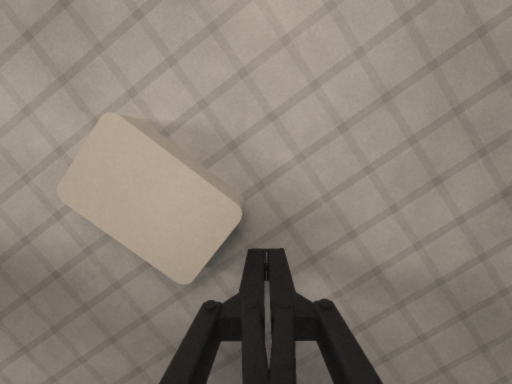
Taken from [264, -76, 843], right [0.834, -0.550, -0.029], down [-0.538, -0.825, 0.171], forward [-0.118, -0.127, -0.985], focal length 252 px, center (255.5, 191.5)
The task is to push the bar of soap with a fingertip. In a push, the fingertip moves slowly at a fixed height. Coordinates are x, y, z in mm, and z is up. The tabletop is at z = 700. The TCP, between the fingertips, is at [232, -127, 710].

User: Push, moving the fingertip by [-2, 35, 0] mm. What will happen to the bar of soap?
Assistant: It slides, and turns counterclockwise by about 10° (seen from above).

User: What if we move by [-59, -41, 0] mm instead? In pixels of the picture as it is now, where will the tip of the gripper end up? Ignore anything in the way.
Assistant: [221, 360]
